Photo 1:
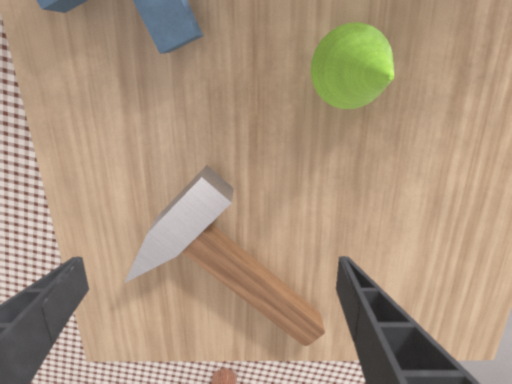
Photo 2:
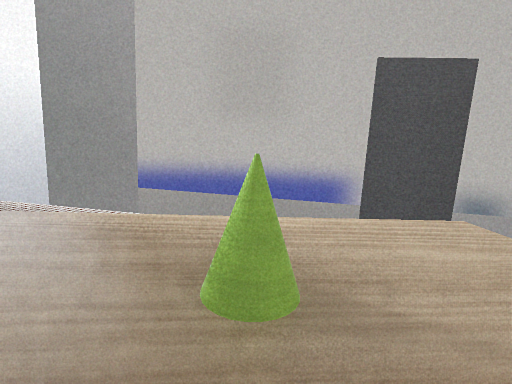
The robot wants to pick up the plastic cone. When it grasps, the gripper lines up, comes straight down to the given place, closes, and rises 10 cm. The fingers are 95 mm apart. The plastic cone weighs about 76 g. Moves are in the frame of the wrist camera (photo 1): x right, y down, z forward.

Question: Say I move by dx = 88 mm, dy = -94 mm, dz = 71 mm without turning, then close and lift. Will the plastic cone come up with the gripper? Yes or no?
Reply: Yes
